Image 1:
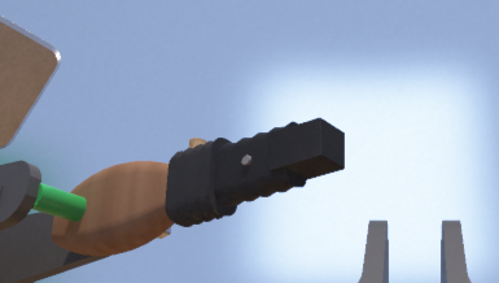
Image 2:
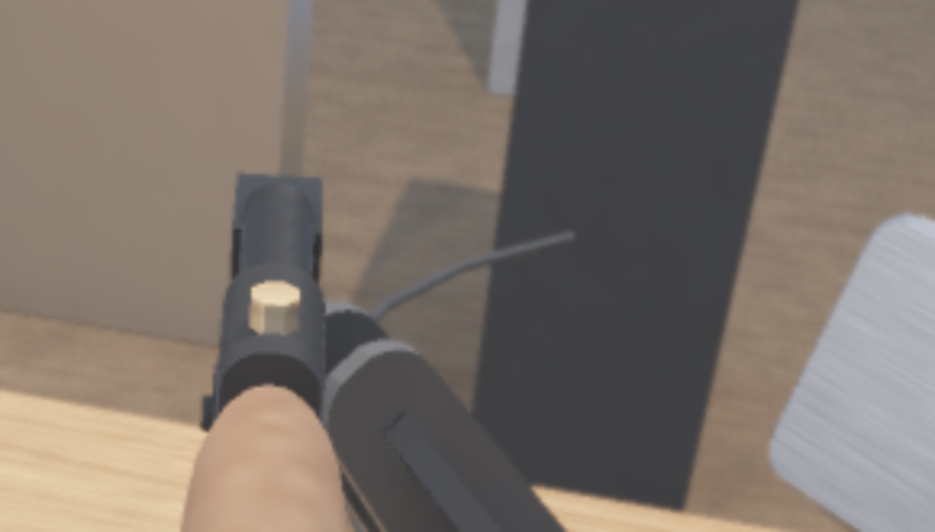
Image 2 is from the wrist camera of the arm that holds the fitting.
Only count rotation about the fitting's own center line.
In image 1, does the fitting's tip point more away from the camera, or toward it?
Toward
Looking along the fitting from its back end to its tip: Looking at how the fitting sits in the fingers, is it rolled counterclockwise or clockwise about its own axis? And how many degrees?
Clockwise, 4 degrees
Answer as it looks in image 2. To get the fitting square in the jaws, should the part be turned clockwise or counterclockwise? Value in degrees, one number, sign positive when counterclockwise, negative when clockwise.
4
